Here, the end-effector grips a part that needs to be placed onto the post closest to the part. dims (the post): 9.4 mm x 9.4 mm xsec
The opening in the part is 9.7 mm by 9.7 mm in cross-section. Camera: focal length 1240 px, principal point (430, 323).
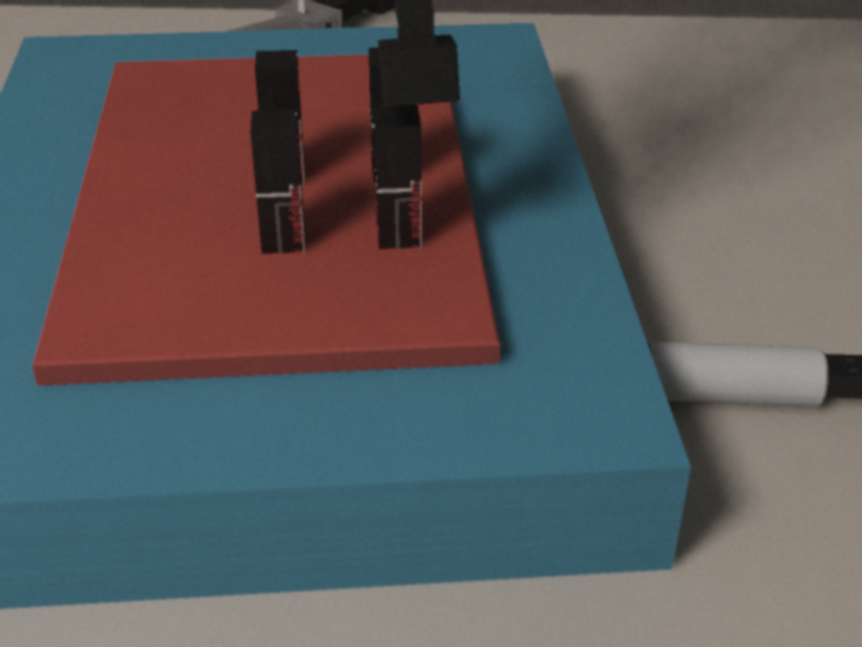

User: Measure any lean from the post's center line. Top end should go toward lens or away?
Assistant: toward

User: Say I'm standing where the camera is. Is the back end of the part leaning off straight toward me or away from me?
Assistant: Away

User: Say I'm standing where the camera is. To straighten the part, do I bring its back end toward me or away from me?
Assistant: Toward

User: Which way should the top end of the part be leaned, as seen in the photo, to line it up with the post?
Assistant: Right

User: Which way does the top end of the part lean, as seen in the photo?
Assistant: Left

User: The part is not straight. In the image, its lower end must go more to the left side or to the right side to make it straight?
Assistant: left

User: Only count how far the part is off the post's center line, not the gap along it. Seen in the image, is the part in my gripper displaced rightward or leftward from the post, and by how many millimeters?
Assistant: Rightward, 4.8 mm

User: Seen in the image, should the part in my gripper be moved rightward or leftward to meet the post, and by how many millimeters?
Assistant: Leftward, 4.8 mm

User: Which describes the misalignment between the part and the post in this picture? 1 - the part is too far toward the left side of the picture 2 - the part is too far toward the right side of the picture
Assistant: 2
